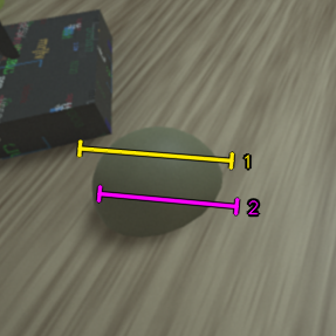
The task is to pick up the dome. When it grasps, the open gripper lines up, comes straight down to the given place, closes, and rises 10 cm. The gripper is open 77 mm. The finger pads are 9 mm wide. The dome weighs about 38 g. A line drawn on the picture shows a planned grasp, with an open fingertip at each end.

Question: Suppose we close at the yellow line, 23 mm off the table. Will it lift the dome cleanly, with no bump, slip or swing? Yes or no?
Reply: No
